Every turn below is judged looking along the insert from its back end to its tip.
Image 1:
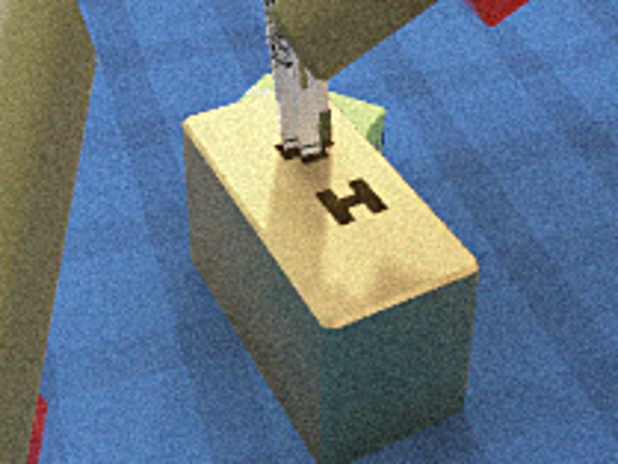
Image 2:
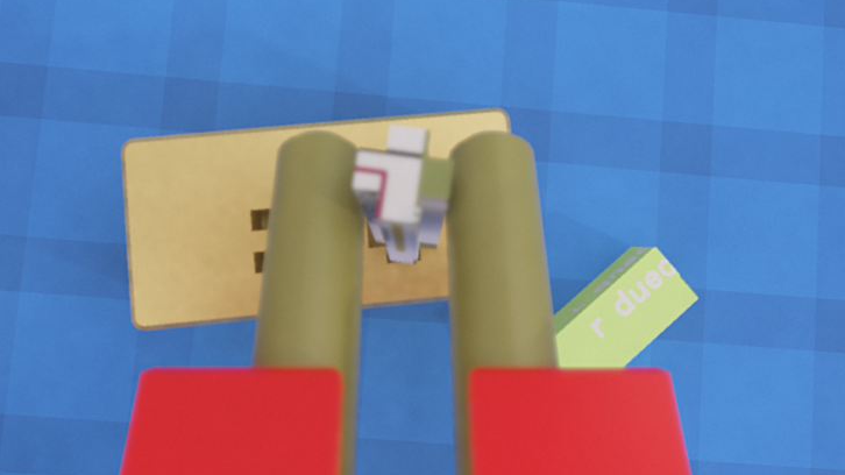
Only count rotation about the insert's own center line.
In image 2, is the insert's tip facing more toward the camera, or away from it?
away
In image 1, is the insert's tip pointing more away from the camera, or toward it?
away
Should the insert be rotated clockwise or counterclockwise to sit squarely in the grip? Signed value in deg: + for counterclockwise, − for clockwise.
8
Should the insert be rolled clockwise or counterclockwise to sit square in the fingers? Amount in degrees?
8 degrees counterclockwise
